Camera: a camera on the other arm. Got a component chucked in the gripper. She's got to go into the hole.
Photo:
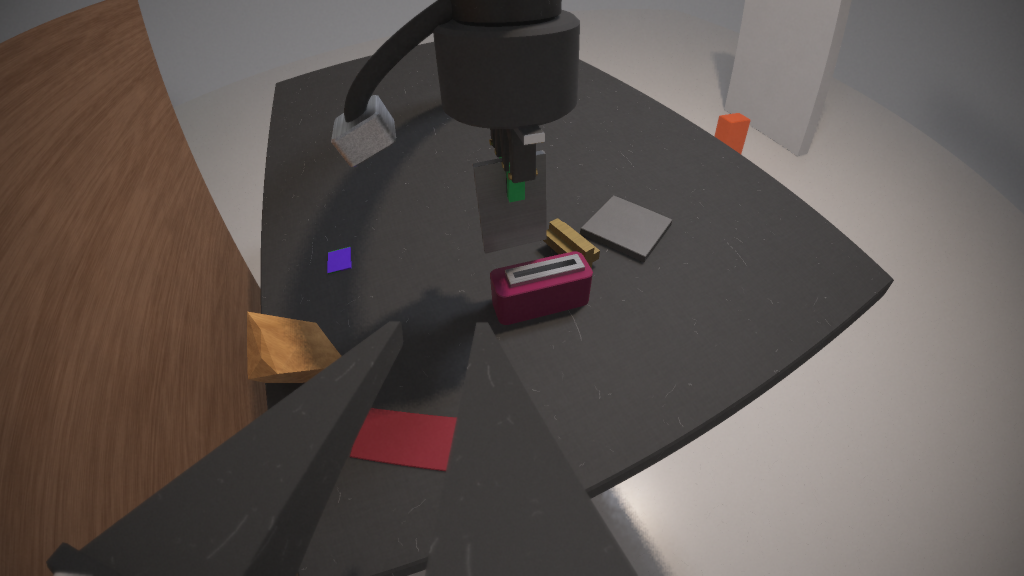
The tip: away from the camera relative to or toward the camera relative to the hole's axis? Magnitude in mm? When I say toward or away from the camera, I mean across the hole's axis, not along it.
Away, 15 mm
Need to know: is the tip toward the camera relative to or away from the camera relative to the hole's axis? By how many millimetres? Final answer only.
Away, 15 mm
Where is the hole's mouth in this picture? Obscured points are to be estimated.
(545, 268)
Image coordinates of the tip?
(515, 244)
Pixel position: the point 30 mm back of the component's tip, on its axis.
(513, 214)
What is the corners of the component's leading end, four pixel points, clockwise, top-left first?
(483, 249), (544, 235), (546, 239), (485, 253)
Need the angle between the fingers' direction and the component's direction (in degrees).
1°
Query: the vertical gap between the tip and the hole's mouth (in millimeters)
11 mm
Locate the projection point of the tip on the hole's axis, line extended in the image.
(545, 257)
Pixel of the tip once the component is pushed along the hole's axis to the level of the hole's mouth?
(515, 255)
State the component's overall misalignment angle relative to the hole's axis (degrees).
2°
